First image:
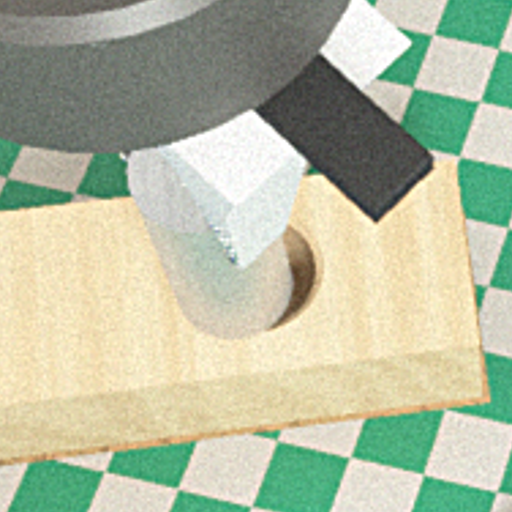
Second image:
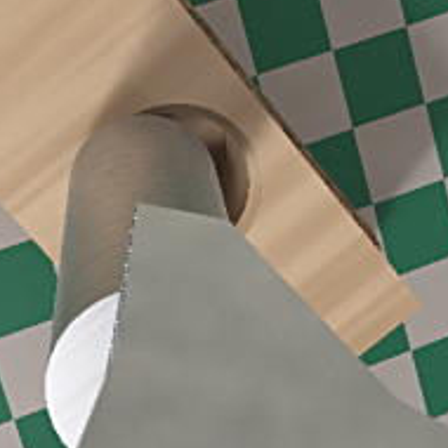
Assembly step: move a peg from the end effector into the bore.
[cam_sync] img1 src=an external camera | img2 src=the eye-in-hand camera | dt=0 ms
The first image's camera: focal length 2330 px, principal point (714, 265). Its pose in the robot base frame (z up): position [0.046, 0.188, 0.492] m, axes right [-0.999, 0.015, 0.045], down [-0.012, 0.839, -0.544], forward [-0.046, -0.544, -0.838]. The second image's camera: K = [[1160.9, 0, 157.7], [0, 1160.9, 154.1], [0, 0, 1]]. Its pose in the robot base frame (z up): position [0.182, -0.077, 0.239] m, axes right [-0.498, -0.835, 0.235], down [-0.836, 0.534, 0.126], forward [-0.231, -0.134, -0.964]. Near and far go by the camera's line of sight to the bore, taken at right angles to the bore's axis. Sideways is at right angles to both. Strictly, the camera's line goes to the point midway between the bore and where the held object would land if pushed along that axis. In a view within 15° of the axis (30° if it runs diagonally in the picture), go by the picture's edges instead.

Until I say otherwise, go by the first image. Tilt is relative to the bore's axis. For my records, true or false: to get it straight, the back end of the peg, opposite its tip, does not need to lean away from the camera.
False
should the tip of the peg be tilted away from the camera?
no
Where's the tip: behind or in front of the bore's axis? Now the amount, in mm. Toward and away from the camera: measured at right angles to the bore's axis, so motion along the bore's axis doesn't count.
3.1 mm in front
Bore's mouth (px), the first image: (254, 268)
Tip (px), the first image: (233, 284)
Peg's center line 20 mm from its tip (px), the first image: (224, 256)
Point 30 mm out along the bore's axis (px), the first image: (239, 213)
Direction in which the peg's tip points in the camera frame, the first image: [-0.09, 0.31, 0.95]
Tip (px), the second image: (143, 185)
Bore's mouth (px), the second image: (176, 189)
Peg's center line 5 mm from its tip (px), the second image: (144, 194)
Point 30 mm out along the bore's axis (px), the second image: (199, 240)
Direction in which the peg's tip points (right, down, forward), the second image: [-0.04, -0.30, 0.95]
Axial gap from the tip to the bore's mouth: 1.4 mm
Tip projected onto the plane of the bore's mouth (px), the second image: (142, 183)
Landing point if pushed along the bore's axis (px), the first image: (234, 286)
